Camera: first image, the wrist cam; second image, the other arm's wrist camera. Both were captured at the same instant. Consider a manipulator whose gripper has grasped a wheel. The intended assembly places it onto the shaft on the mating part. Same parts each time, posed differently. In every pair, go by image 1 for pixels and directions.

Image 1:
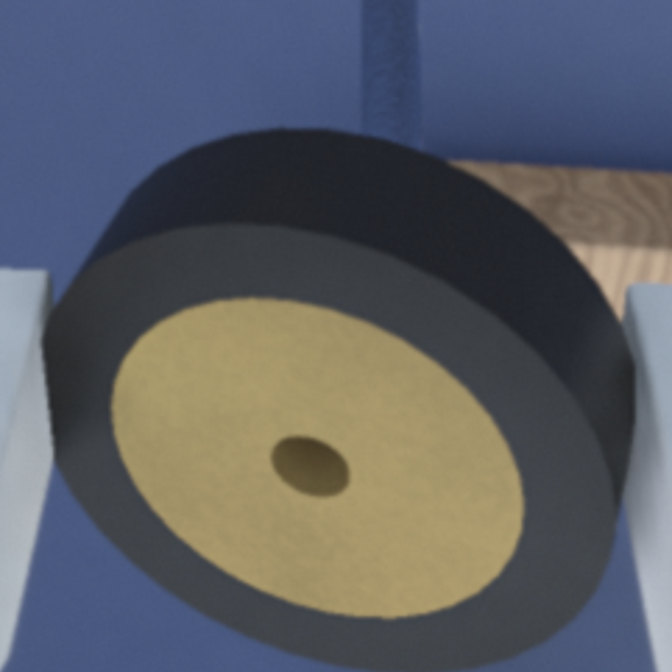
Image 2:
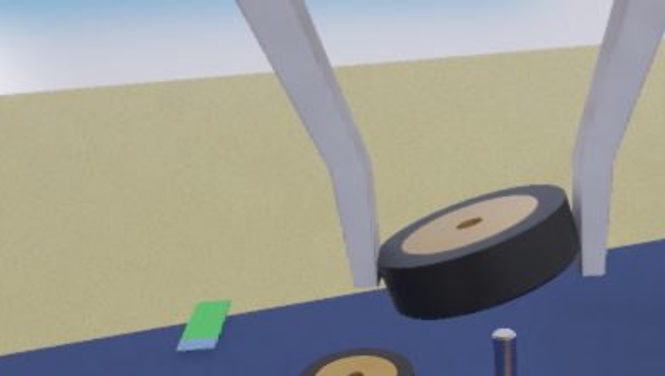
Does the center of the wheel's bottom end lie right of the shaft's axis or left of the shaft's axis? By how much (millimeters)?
Left, 3.1 mm
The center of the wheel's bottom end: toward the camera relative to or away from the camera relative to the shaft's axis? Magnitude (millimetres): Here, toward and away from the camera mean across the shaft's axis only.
Away, 1.5 mm
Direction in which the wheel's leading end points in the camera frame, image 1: [0.31, -0.51, 0.80]

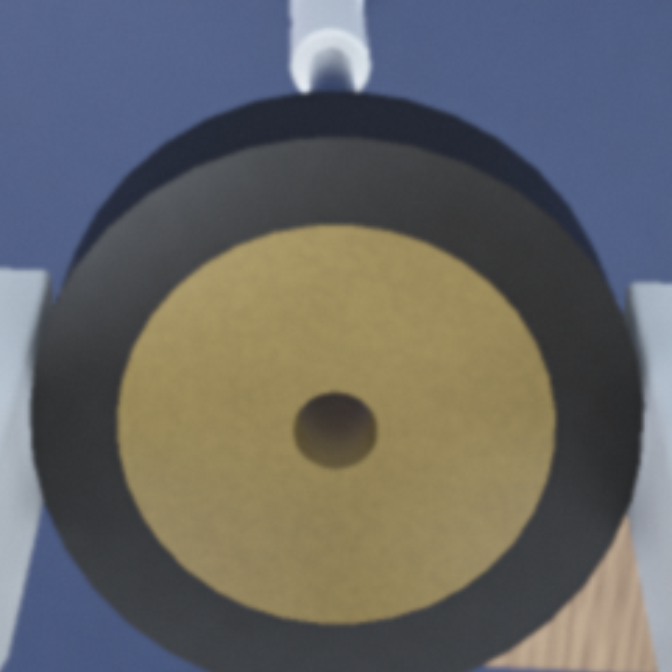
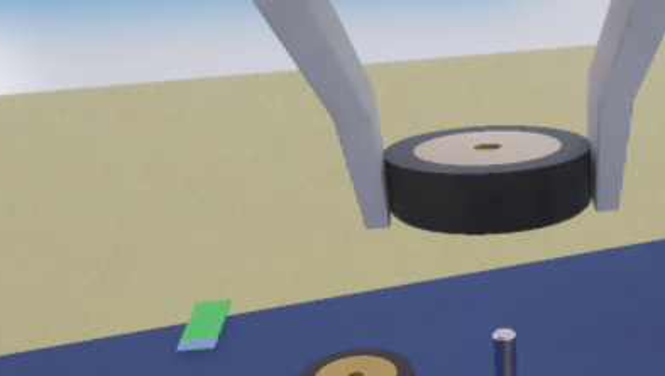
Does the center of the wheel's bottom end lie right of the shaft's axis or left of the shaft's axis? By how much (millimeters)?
Left, 1.2 mm
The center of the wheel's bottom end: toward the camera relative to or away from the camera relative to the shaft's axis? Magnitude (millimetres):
Toward, 2.8 mm
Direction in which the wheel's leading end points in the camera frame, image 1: [0.03, -0.24, 0.97]

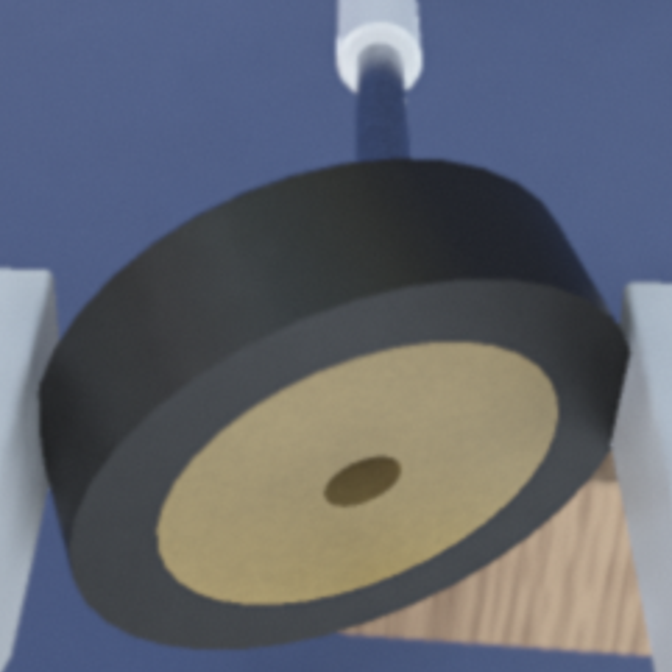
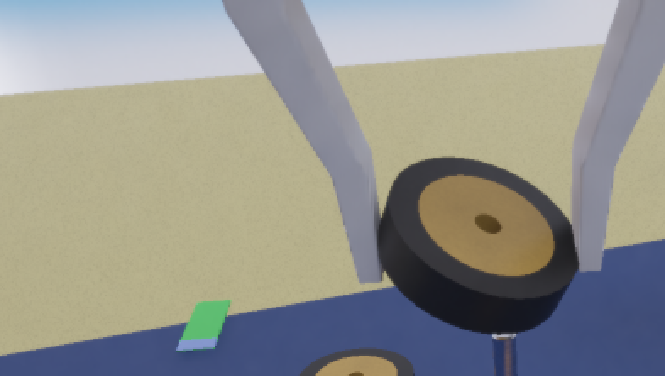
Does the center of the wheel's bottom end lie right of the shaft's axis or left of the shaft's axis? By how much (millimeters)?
Left, 6.6 mm
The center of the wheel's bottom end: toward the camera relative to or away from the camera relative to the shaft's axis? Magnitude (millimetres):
Toward, 3.9 mm
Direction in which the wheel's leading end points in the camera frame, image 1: [-0.31, -0.64, 0.70]

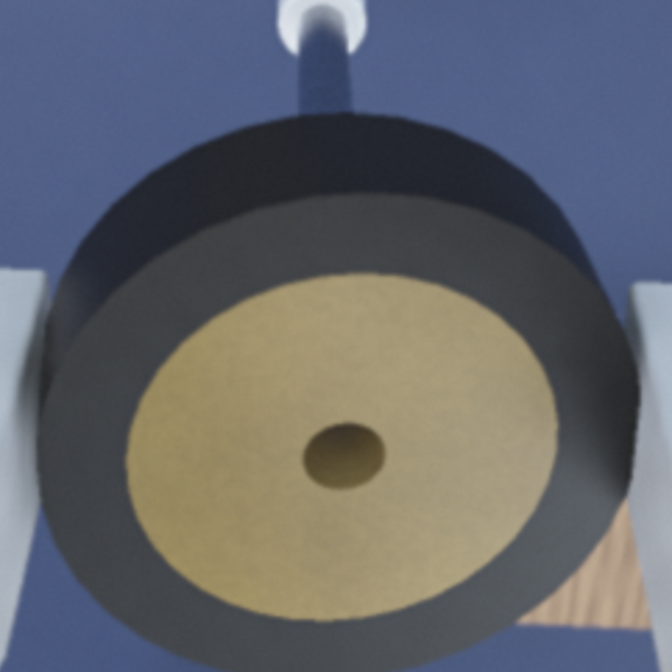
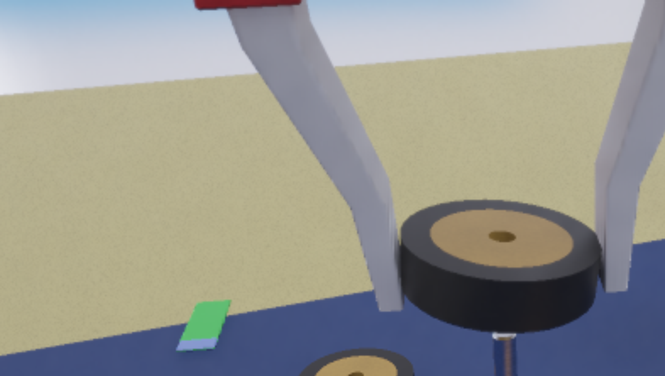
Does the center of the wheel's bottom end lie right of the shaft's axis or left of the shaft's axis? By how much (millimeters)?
Left, 0.9 mm
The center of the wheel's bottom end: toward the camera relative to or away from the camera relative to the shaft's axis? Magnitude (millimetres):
Away, 1.8 mm
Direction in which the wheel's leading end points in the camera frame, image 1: [-0.10, -0.42, 0.90]
